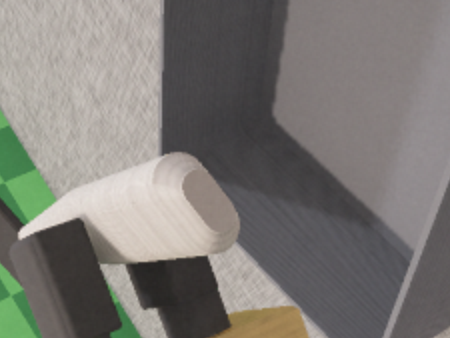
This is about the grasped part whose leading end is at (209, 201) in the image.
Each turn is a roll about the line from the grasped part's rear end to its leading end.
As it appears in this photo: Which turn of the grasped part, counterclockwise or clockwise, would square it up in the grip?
Clockwise
